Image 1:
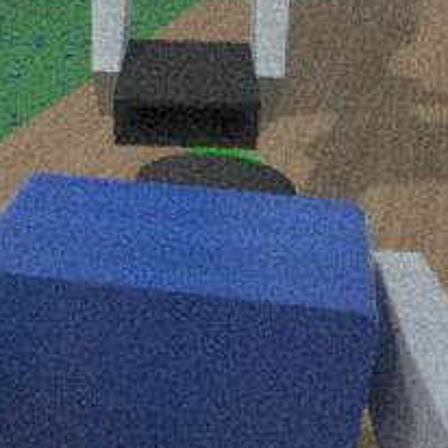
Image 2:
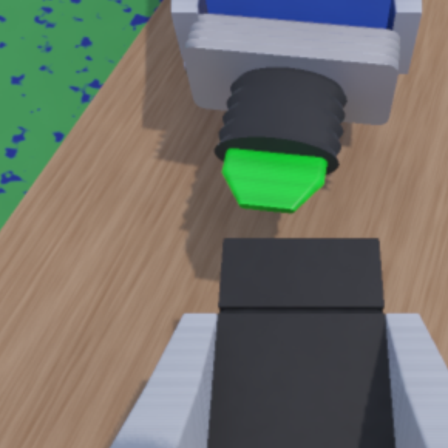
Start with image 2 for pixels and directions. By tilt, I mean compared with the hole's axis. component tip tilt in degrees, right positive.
-7

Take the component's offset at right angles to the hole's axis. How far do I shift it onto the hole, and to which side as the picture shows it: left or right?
8 mm to the right

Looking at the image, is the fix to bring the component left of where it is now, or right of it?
The fix is to bring it right.

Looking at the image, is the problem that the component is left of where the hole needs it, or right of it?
It's left of it.

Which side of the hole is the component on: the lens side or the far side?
the far side
